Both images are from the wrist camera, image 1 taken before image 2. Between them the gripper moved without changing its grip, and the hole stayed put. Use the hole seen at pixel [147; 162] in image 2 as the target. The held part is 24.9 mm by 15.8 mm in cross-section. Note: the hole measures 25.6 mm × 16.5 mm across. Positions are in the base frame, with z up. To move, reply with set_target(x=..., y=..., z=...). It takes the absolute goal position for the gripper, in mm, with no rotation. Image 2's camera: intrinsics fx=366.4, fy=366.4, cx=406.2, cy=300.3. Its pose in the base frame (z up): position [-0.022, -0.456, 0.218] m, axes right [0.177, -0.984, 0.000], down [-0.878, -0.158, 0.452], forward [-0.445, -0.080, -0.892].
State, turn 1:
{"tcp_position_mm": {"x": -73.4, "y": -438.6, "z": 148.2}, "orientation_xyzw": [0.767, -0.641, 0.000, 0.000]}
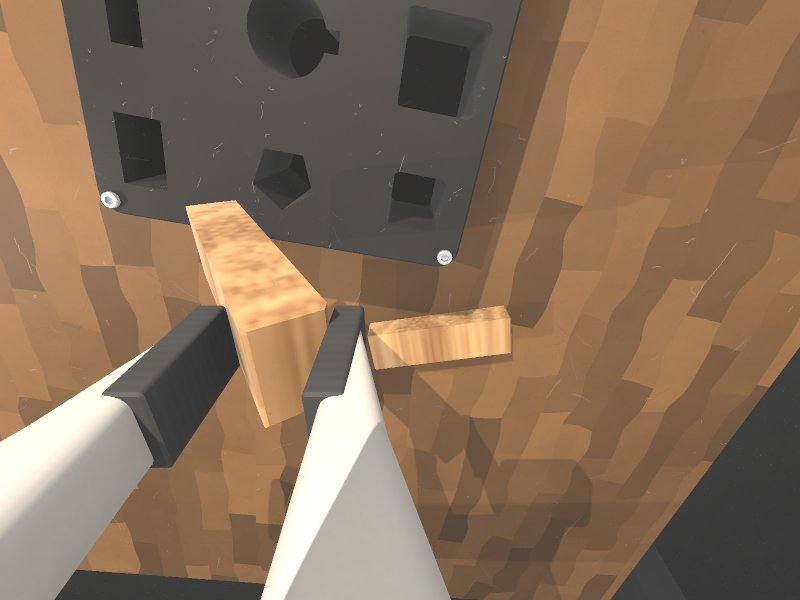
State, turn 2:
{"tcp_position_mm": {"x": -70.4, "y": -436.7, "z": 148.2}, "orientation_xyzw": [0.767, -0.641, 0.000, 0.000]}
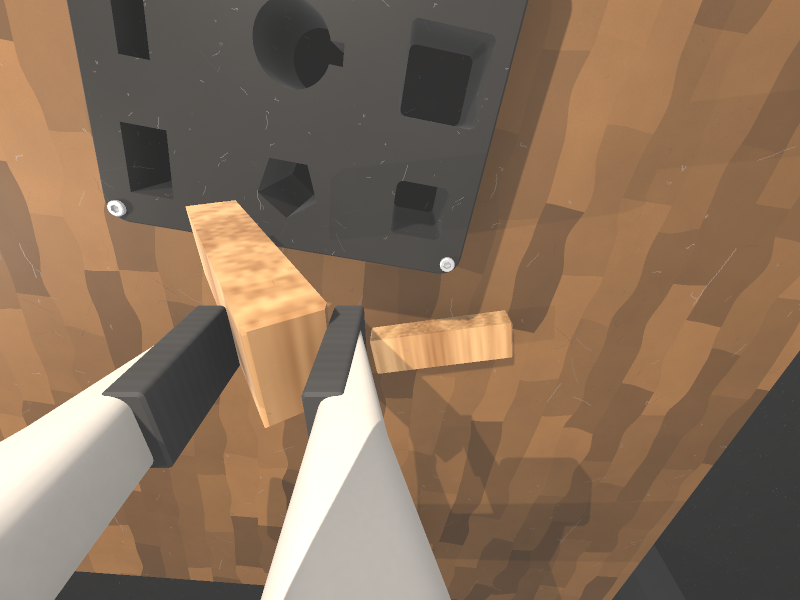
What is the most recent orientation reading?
[0.767, -0.641, 0.000, 0.000]

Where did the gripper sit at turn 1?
{"x": -73.4, "y": -438.6, "z": 148.2}

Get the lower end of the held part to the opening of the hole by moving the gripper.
set_target(x=-52.9, y=-401.9, z=128.3)
